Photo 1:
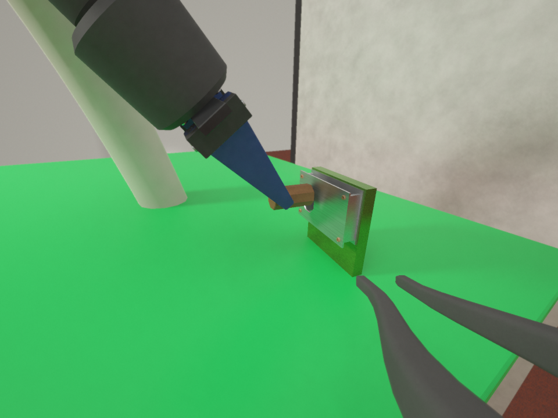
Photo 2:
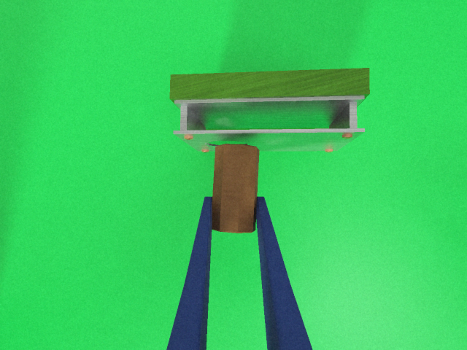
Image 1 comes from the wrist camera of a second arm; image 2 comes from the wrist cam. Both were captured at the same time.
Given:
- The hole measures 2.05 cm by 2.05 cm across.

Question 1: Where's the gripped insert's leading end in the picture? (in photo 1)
x=309, y=194
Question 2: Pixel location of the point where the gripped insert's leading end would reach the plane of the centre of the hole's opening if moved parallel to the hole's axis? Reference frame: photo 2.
x=237, y=141
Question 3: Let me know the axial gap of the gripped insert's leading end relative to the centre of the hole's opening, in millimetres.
3.1 mm
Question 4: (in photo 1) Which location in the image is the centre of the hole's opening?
x=308, y=201
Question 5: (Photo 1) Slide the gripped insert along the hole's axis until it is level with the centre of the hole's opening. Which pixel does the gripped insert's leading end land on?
x=312, y=193
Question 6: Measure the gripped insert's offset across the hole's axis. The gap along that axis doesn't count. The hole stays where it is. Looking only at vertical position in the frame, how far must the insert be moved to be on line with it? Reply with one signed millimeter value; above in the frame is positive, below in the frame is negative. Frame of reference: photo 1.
-7.1 mm
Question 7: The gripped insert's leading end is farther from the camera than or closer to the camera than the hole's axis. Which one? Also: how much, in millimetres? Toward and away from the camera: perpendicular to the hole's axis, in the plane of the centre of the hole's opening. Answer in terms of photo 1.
Closer, 10.2 mm
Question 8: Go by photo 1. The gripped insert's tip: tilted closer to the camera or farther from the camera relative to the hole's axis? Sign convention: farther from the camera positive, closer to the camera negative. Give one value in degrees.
-2
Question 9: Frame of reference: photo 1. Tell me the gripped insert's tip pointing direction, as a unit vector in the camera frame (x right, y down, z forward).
[0.93, -0.13, 0.34]
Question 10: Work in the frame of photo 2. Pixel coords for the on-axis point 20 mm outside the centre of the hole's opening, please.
x=226, y=183
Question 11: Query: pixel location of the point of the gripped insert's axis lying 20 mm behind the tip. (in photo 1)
x=291, y=196
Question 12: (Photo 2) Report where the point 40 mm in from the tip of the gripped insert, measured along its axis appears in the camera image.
x=233, y=230
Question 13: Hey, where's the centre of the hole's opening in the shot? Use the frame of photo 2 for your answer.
x=226, y=144
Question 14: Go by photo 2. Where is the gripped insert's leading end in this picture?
x=237, y=147
